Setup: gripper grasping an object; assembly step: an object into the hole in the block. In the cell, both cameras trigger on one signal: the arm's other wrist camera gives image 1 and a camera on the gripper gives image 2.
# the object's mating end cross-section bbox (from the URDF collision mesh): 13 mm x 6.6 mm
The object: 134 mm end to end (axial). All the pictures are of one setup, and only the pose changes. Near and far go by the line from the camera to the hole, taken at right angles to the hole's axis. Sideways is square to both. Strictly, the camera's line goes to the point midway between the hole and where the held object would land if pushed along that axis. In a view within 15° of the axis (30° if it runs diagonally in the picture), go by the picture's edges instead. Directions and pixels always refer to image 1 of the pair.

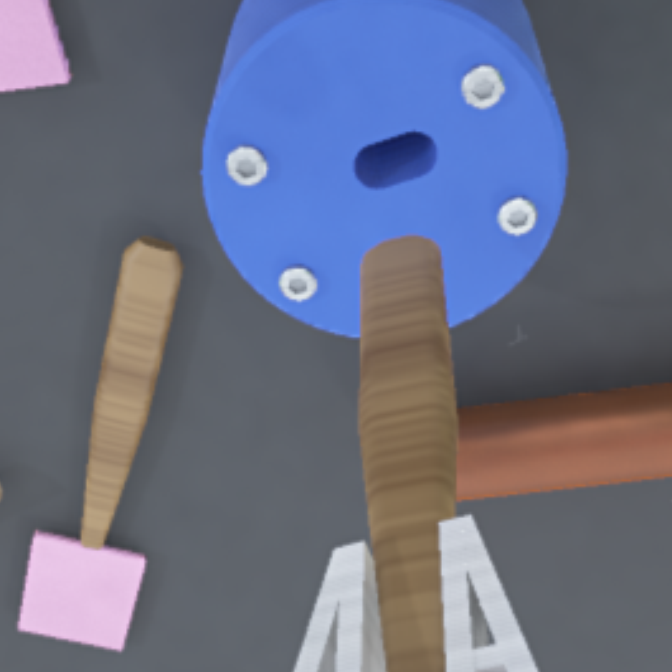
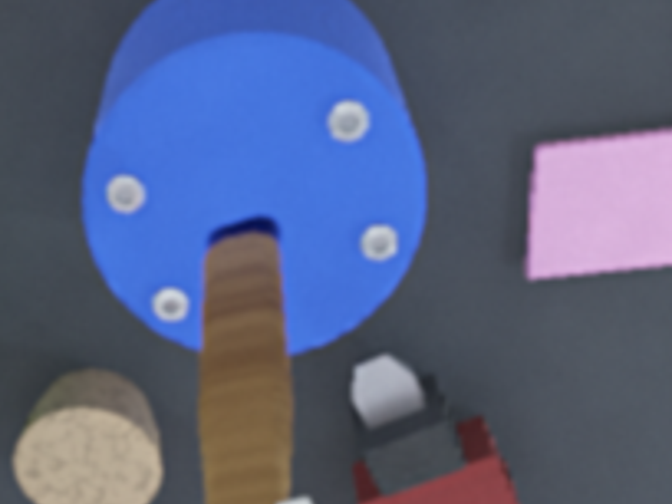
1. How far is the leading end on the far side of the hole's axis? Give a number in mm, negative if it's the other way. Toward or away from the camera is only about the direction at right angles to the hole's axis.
7
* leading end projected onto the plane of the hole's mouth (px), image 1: (398, 200)
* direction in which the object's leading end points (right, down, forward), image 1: [-0.01, -0.69, 0.72]

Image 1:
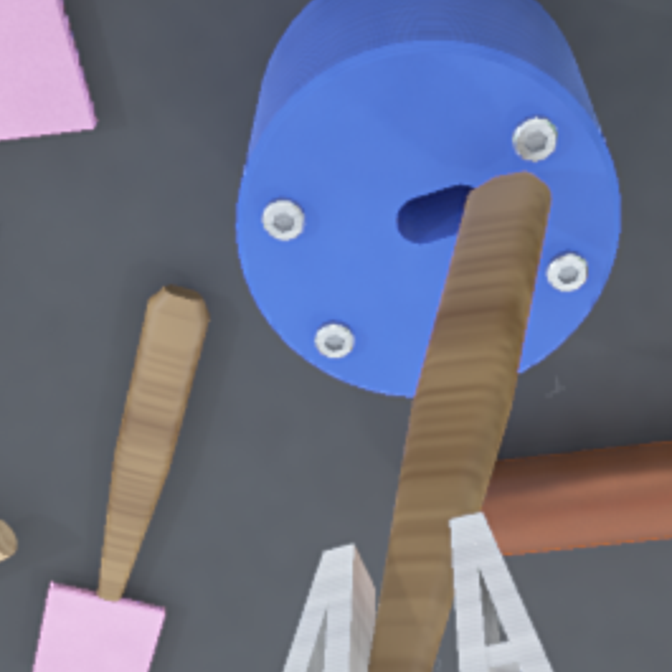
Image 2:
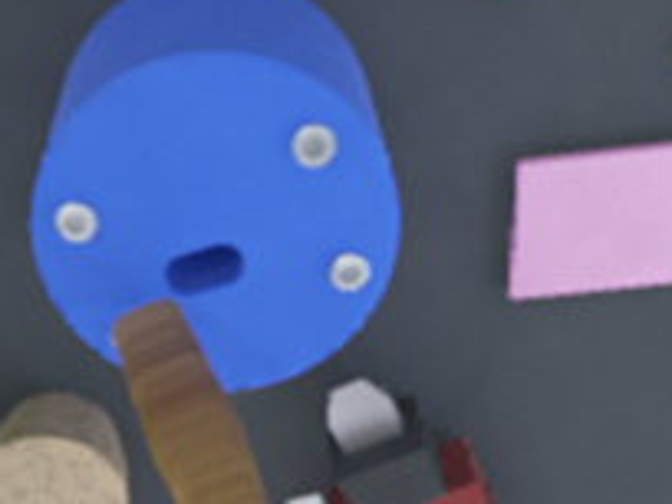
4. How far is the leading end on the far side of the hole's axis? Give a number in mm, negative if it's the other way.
-4
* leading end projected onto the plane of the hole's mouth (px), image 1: (510, 174)
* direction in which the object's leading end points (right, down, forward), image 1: [0.21, -0.78, 0.59]

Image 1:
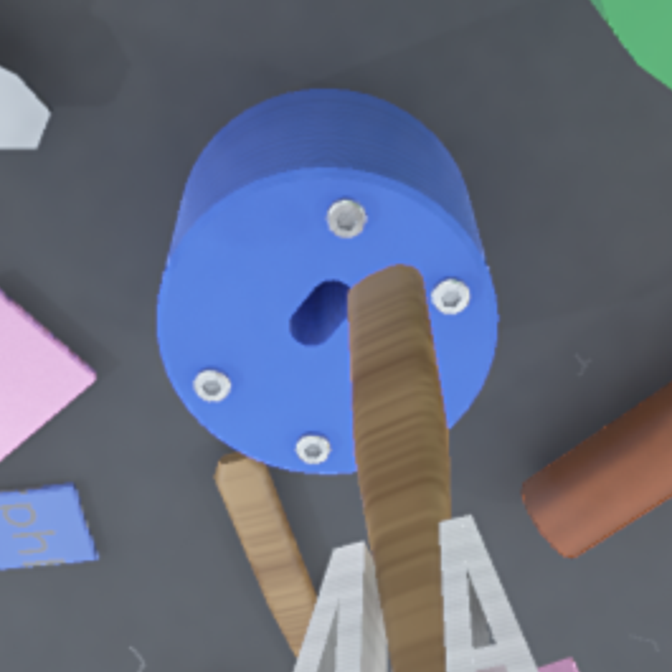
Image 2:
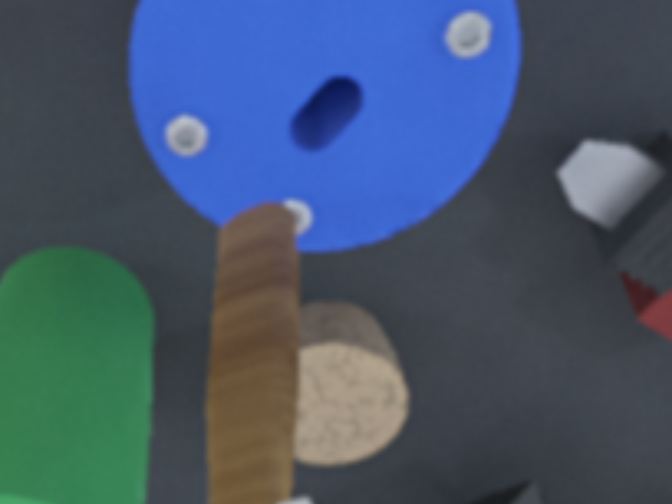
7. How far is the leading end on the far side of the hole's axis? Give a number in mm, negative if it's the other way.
-11
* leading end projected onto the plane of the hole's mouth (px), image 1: (381, 250)
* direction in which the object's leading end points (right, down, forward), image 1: [-0.04, -0.63, 0.77]

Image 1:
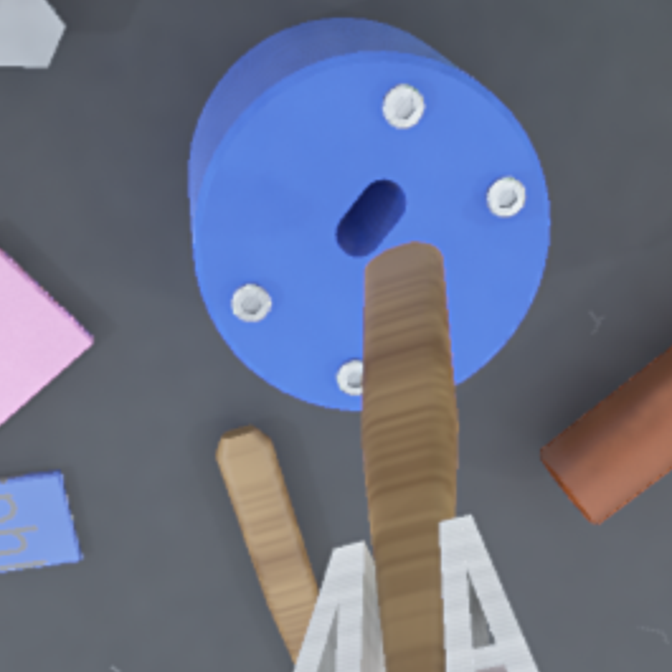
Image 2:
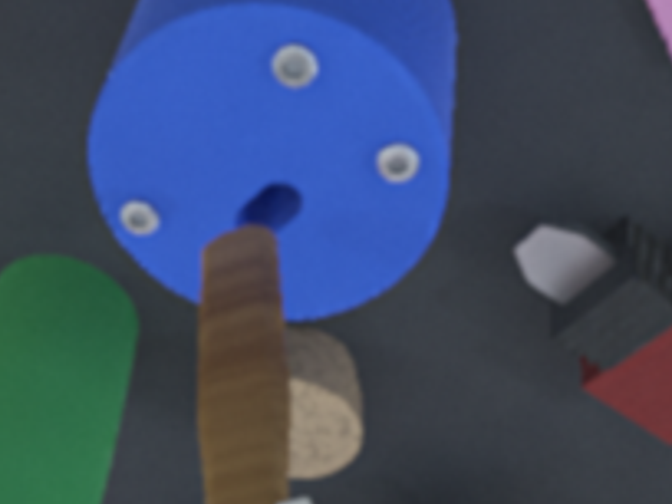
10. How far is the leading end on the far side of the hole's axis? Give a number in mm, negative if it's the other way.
4
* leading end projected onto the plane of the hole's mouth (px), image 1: (390, 234)
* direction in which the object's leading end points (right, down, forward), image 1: [0.00, -0.68, 0.74]
